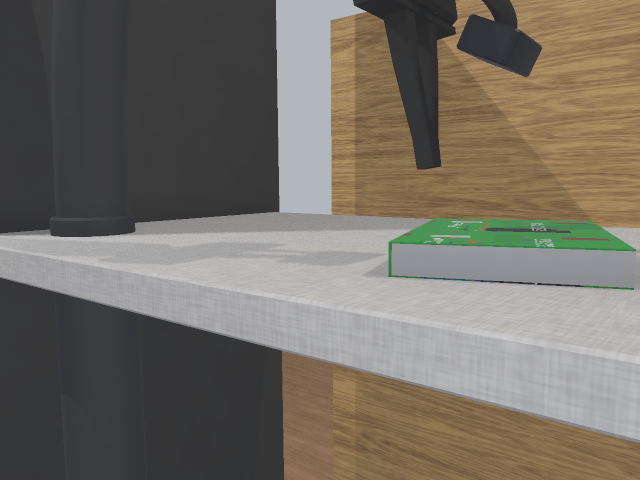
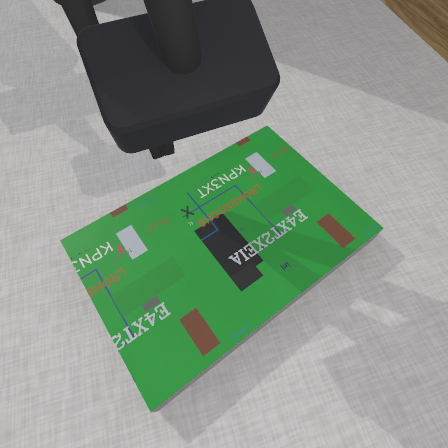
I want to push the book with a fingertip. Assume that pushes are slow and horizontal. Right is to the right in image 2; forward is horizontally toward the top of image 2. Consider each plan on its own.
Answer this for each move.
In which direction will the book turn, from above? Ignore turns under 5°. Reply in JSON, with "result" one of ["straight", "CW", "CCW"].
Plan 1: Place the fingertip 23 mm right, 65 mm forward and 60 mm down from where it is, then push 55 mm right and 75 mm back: {"result": "CW"}
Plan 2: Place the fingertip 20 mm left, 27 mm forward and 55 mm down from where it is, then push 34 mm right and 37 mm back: {"result": "straight"}
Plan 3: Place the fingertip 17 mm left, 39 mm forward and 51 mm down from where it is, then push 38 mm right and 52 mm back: {"result": "straight"}
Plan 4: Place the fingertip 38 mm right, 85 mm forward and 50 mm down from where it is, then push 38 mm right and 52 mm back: {"result": "CW"}
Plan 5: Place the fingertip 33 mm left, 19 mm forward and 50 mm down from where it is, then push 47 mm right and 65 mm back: {"result": "CCW"}
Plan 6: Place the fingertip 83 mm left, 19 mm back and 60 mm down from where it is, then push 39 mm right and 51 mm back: {"result": "CCW"}
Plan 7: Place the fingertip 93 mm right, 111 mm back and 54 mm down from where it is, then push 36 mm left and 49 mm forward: {"result": "straight"}
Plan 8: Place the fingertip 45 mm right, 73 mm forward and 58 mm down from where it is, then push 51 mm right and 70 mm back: {"result": "CW"}
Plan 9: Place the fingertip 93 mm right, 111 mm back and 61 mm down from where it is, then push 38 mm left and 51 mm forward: {"result": "straight"}
